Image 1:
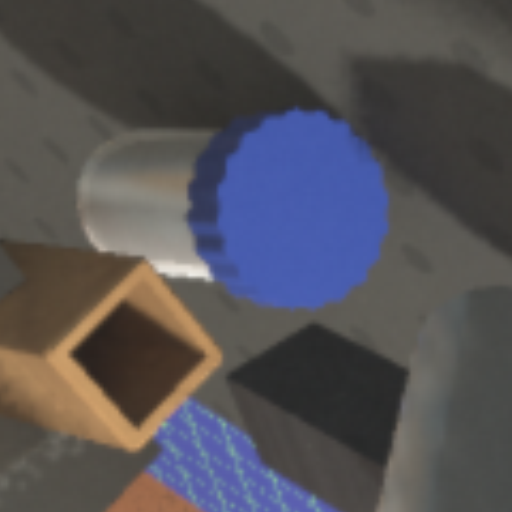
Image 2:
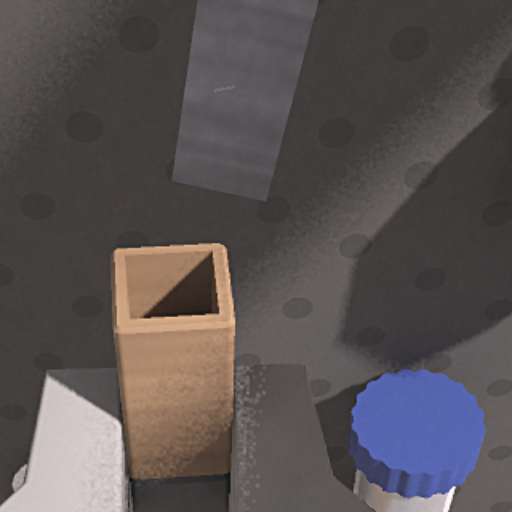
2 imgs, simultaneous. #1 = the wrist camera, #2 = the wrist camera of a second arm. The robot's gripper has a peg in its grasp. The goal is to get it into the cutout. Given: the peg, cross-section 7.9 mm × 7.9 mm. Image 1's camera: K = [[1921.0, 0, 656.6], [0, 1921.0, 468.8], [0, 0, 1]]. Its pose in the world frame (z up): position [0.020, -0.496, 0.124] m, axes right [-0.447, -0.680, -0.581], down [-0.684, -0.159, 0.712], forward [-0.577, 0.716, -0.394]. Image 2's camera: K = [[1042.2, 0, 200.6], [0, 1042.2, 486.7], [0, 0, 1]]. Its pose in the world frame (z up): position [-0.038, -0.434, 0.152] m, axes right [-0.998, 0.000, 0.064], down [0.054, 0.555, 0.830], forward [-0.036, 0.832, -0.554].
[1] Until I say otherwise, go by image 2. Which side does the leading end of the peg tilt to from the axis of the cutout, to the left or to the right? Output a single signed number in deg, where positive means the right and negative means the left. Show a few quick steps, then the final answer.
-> Leading end at (225, 160)
10 mm back along its center line: (244, 63)
If it were straight, that would be at (226, 51)
The difference has a component of 17.6 px to the right
At about 13.21 px/mm, that's 17.6 / 13.21 = 1.3 mm
Its back end leans asin(1.3 / 10) = 7° that way, so its leading end points to the left
=> -7
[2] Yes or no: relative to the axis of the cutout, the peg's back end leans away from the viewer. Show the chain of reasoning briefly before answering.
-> If it were straight, the peg would be seen about 52° from end-on
It's seen about 45° from end-on
Its back end leans 52 - 45 = 7° toward the viewer, so its leading end points away from the viewer
=> No
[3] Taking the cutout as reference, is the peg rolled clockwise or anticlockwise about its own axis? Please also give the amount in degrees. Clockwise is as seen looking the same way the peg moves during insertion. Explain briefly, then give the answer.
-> Across its leading end, its midline runs from (184, 152) to (265, 169)
Matched to the cutout, that would run from (184, 159) to (265, 162)
So it's rolled about 13° clockwise
=> Clockwise, 13°
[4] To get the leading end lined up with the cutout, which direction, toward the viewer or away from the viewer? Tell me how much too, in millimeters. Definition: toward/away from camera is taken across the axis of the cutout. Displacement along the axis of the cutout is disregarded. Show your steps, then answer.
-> Image 2: leading end at (225, 160), cutout at (171, 284)
Image 1: leading end at (283, 390), cutout at (139, 354)
Let g be the gap along the axis, d the offset away from image 2's camera, and s the offset to the right in image 2
s ≈ 4.9 mm
In image 2 it looks 10.0 mm out along the axis: 0.72 g + 0.7 d - 0.02 s = 10.0
In image 1 it looks 0.5 mm across the axis (down is positive): -0.78 d + 0.63 s = 0.5
Solving: g = 10.8 mm, d = 3.3 mm
=> Toward, 3.3 mm
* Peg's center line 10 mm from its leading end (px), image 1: (358, 433)
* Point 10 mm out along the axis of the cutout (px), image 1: (209, 368)
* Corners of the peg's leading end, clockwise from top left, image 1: (228, 375), (306, 328), (336, 404), (260, 452)
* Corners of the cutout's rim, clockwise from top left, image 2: (124, 255), (212, 250), (219, 313), (127, 319)
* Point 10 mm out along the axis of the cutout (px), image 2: (167, 195)
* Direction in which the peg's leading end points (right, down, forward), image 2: [-0.13, 0.46, 0.88]
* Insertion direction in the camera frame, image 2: [0.01, 0.57, 0.82]
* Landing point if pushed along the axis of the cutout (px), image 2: (223, 258)
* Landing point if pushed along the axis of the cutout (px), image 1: (205, 374)
